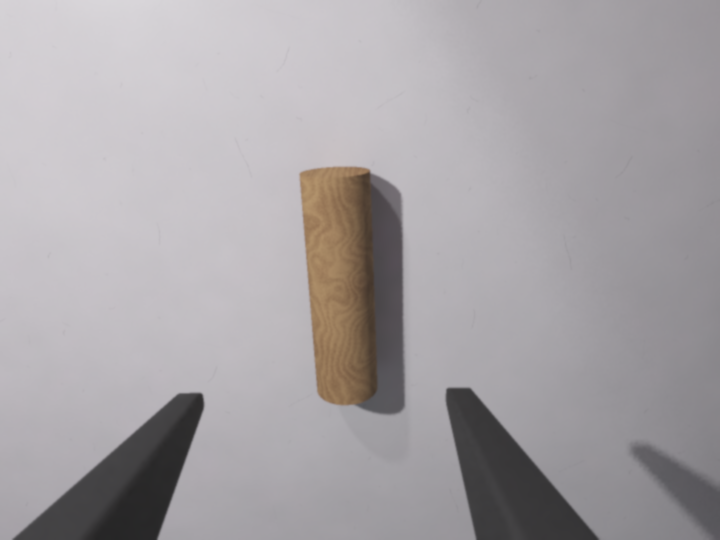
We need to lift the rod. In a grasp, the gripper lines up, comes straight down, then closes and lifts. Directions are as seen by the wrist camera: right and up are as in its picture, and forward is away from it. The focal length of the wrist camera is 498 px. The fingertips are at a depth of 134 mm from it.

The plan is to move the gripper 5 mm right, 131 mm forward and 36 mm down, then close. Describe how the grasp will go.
The fingers miss it, and close on air.
